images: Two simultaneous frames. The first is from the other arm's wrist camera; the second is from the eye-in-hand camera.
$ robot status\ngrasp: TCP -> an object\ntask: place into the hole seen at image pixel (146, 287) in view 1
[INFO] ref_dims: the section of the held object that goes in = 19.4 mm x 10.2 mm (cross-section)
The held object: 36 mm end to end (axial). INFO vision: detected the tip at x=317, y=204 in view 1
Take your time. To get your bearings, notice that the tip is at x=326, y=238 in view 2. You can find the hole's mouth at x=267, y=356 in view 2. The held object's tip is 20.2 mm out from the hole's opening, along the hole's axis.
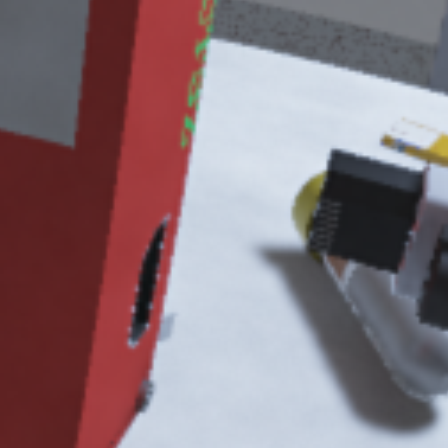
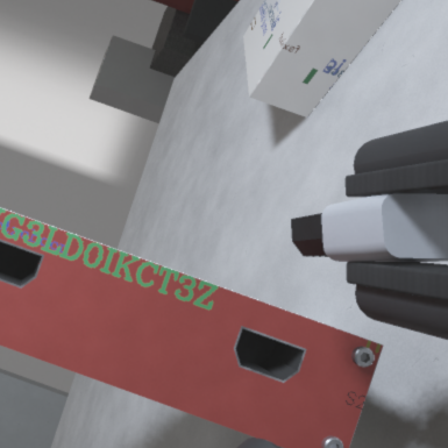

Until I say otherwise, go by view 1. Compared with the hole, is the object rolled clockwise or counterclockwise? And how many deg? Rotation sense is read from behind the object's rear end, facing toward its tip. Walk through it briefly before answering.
Across its tip, its midline runs from x=308, y=241 to x=327, y=165
Matched to the hole, that would run from x=306, y=251 to x=329, y=156
So it's rolled about 19° counterclockwise
So: Counterclockwise, 19 degrees
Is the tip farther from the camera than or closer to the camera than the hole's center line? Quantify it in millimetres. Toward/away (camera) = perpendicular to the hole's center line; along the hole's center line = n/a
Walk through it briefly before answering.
View 1: tip at x=317, y=204, hole at x=146, y=287
View 2: tip at x=326, y=238, hole at x=267, y=356
Let g be the gap along the axis, d the offset away from view 1's camera, and s the offset downward in view 1
s ≈ -21.7 mm
In view 1 it looks 25.8 mm out along the axis: 0.98 g + 0.21 d + 0.01 s = 25.8
In view 2 it looks -35.6 mm across the axis (down is positive): -0.96 d + 0.3 s = -35.6
Solving: g = 20.1 mm, d = 30.3 mm
So: Farther, 30.3 mm
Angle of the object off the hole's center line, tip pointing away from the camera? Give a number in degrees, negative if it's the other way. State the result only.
-5
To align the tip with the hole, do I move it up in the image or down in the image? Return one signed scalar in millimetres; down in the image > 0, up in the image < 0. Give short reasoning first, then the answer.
Tip at x=317, y=204, hole at x=146, y=287
Gap along the axis ≈ 20.2 mm
Pushed straight in, it lands at x=213, y=174
Its miss has a component of 126.6 px up in the image
Scale that way ≈ 5.83 px/mm
Offset = 126.6 / 5.83 = 21.7 mm
So: 21.7
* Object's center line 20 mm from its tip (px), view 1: x=422, y=233
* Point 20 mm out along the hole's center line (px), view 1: x=267, y=325
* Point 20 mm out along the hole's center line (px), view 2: x=303, y=375
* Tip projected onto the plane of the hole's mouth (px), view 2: x=287, y=236
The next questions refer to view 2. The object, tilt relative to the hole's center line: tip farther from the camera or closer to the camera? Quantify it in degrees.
Closer, 1 degree
